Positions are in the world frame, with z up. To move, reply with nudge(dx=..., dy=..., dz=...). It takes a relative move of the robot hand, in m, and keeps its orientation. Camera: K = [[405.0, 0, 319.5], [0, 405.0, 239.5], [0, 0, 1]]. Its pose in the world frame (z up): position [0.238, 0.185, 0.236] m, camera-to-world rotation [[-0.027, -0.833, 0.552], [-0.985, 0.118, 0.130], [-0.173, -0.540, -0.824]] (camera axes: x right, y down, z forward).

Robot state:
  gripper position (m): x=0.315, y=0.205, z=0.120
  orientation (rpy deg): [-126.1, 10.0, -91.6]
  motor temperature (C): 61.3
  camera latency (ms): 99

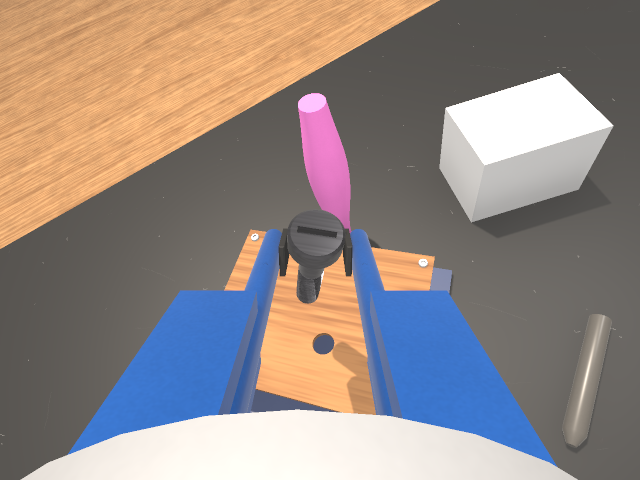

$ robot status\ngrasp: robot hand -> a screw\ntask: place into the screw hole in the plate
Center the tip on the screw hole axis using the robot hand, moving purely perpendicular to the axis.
nudge(dx=-0.008, dy=0.001, dz=0.000)
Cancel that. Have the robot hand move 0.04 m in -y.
nudge(dx=0.000, dy=-0.040, dz=0.000)
